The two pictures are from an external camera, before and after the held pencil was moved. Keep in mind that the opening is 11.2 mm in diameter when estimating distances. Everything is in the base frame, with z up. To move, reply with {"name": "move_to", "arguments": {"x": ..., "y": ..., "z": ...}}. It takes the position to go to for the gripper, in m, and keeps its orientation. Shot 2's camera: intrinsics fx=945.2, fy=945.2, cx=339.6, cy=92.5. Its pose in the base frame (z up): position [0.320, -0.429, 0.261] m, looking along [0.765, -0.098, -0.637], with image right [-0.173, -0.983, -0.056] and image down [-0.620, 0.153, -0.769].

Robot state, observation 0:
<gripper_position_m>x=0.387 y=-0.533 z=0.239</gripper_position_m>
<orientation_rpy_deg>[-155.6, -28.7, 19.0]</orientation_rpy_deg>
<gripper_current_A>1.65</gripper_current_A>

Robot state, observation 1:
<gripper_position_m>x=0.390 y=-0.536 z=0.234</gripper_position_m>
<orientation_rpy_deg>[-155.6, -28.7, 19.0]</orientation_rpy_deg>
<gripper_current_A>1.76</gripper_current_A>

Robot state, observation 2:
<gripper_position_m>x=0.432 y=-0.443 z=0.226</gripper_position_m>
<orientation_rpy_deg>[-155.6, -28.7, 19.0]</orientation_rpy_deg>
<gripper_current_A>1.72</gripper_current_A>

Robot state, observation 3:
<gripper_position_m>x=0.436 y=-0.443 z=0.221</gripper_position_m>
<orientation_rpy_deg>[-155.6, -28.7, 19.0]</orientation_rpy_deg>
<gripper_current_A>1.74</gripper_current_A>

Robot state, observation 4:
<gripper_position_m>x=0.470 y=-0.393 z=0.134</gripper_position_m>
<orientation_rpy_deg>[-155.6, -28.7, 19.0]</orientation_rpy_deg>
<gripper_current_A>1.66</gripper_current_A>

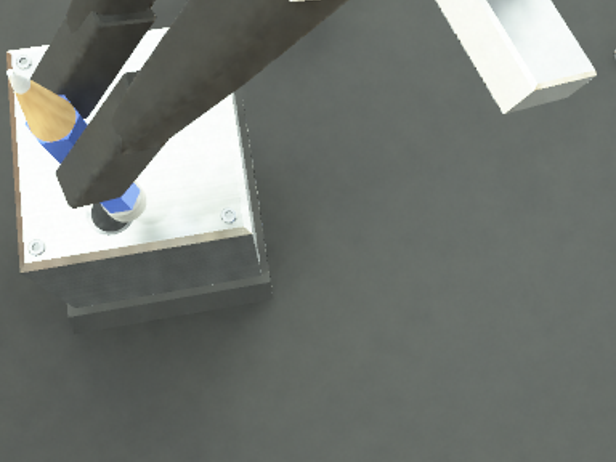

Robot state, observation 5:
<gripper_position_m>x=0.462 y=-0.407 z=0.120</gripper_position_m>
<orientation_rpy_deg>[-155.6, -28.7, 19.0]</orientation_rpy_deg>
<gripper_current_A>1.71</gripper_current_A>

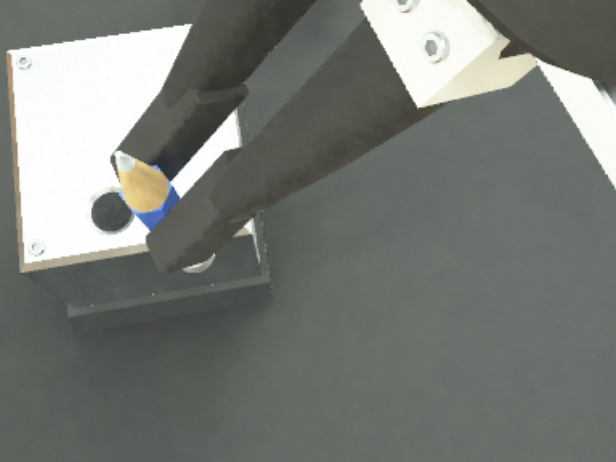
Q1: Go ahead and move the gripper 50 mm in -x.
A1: {"name": "move_to", "arguments": {"x": 0.412, "y": -0.407, "z": 0.120}}
